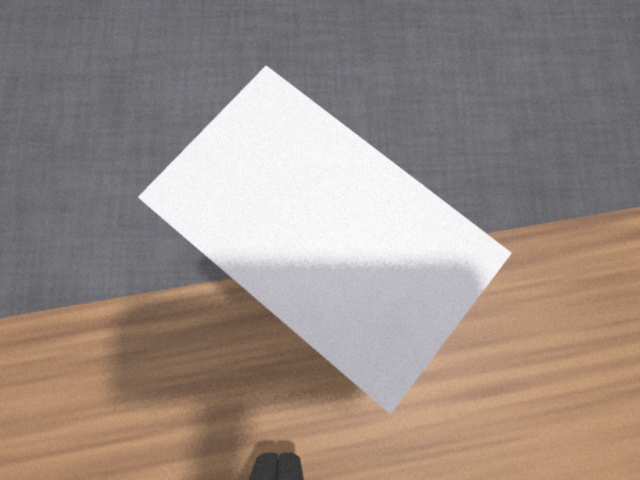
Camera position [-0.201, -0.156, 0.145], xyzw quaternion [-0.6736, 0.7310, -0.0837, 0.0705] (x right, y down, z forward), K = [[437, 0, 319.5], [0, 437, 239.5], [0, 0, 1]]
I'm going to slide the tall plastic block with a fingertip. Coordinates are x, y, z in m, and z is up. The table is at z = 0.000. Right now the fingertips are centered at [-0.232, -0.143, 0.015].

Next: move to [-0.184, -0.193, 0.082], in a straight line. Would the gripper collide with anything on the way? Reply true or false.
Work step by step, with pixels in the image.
Path of the gripper's tip: [278, 458] to [555, 200]
Height above the table: 0.015 m to 0.082 m
After 0.037 m, a finger hits the tall plastic block at [363, 385].
Answer: true

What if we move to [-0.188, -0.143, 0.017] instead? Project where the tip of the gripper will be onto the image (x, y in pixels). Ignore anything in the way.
[269, 296]

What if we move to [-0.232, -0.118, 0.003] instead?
[199, 455]
